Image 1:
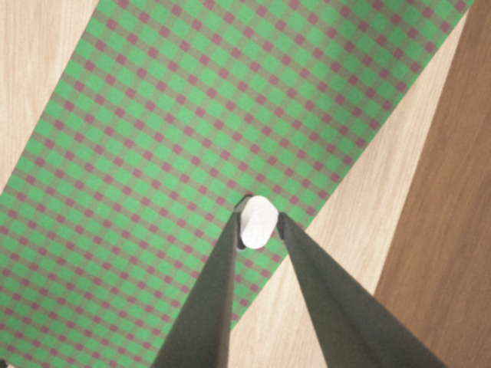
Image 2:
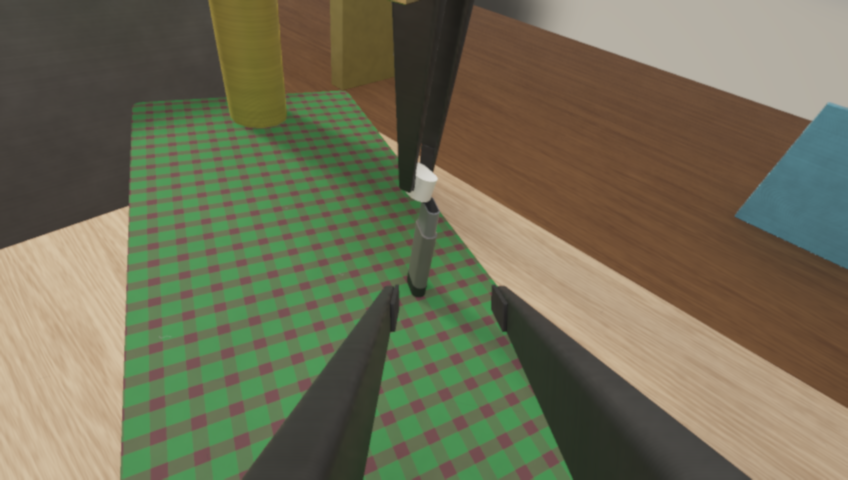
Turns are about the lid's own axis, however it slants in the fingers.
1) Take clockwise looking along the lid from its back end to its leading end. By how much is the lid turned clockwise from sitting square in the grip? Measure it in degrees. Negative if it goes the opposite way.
26
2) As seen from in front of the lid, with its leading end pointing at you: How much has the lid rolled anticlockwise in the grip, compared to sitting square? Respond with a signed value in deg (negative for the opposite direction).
26
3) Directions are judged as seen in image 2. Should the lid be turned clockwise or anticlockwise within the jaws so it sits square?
Anticlockwise
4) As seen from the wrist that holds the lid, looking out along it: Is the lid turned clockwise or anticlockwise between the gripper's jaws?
Clockwise
